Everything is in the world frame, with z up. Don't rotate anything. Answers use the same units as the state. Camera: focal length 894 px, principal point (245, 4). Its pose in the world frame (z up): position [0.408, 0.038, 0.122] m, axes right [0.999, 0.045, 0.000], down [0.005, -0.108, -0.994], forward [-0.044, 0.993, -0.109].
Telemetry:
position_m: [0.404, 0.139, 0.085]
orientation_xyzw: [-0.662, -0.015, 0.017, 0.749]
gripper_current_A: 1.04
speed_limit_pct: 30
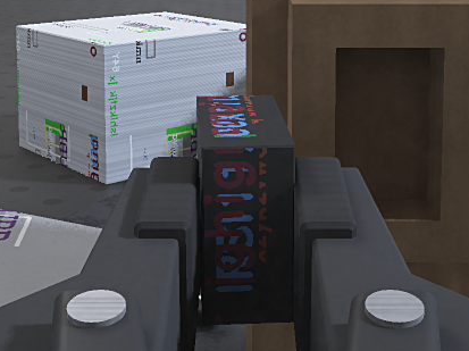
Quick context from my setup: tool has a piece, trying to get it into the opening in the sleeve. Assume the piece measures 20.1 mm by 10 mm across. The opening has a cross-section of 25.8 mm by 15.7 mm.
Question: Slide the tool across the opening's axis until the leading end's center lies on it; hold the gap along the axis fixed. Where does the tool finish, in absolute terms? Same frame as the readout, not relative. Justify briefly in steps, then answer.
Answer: Now at [0.404, 0.139, 0.085]
Move by [0.022, 0.001, 0.002]
x: 0.404 + 0.022 = 0.426
y: 0.139 + 0.001 = 0.140
z: 0.085 + 0.002 = 0.087
Answer: [0.426, 0.140, 0.087]
